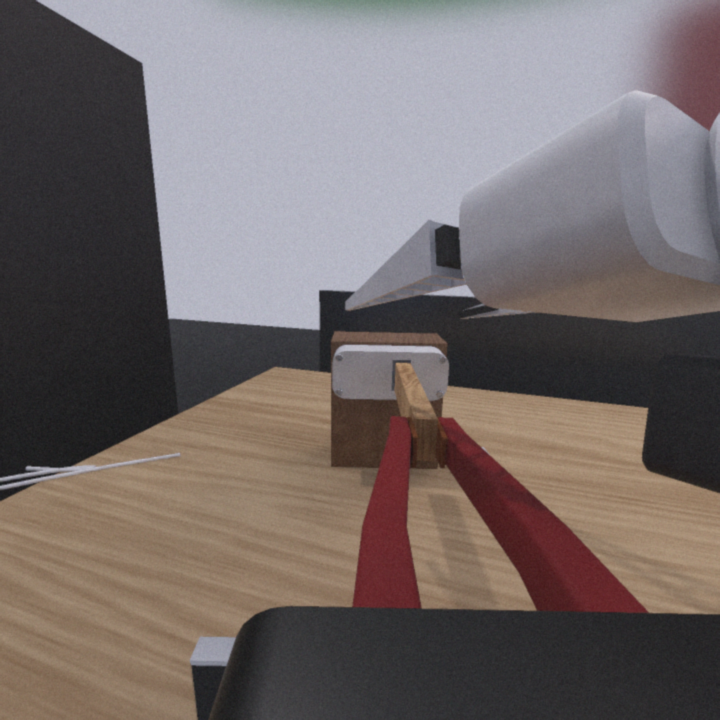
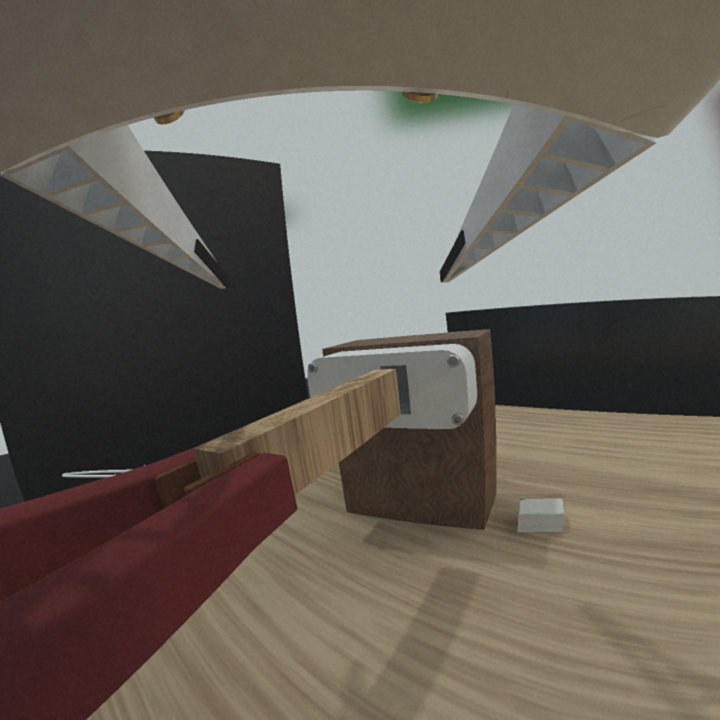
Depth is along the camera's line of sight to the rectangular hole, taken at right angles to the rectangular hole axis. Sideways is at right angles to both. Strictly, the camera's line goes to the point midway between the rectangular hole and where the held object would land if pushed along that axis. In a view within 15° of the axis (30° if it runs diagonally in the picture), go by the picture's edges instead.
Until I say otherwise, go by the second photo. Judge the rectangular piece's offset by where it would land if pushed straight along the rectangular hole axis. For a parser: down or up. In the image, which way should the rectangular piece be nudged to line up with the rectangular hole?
down
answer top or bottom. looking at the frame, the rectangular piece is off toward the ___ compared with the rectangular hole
top
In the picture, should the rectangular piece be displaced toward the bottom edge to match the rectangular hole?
Yes
